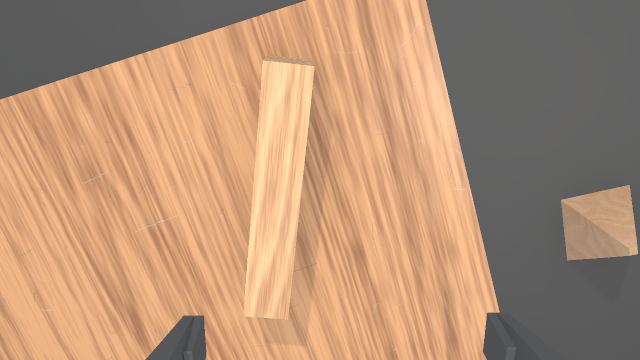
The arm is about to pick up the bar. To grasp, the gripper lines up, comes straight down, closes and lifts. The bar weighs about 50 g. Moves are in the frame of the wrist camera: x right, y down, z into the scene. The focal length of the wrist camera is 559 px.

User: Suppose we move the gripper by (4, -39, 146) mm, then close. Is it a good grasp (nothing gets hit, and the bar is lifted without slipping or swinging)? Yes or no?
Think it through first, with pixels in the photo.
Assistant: Open fingertips: (270, 184) and (410, 183)
Their height above the table: 6 mm
Way in: a finger hits the bar at (263, 185).
Answer: No

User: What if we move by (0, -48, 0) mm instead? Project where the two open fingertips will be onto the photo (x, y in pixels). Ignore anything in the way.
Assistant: (205, 152) and (484, 150)

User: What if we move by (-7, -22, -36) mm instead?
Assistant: (134, 272) and (502, 269)

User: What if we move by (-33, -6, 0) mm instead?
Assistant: (81, 312) and (361, 310)

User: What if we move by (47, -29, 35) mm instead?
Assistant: (370, 216) and (595, 214)
